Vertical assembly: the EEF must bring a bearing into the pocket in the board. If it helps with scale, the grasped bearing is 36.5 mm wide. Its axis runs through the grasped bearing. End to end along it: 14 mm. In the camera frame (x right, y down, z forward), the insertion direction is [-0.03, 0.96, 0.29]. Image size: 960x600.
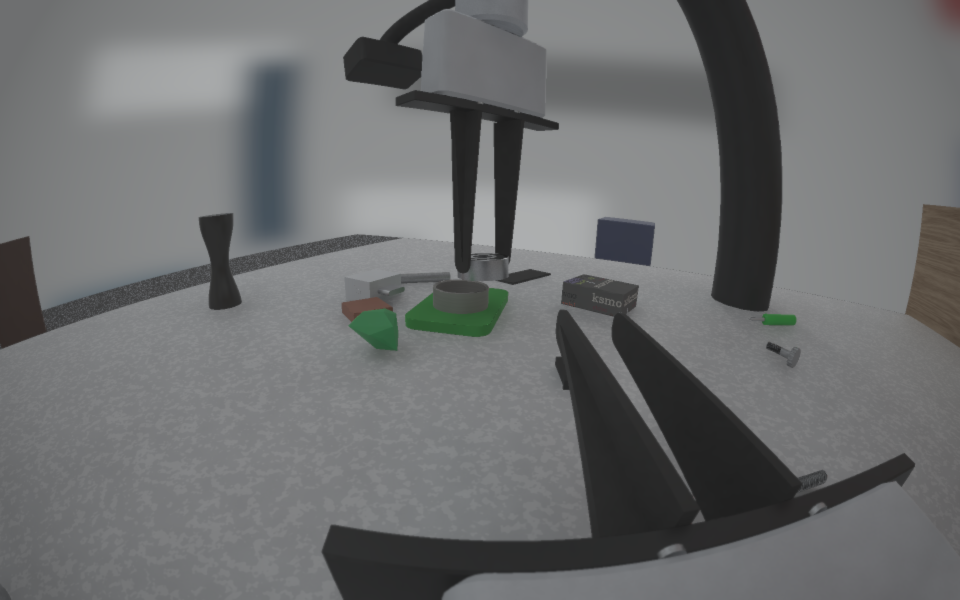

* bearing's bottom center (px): (482, 275)
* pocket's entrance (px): (460, 285)
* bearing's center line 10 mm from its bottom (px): (482, 262)
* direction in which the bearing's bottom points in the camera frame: [0.01, 0.97, 0.26]
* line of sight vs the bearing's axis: 79 degrees
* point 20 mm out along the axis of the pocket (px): (461, 259)
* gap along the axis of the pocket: 10.6 mm
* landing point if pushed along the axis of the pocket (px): (482, 290)
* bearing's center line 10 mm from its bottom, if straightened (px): (483, 262)
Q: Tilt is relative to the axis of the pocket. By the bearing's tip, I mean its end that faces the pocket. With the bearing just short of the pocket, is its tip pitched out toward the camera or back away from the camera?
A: Out toward the camera
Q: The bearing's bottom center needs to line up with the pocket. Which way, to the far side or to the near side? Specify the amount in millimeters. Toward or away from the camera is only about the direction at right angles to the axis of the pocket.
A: Unclear from this view: probably between 6.0 mm to the far side and 18.0 mm to the far side. A closer look or another angle would help.
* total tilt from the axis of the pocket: 3 degrees
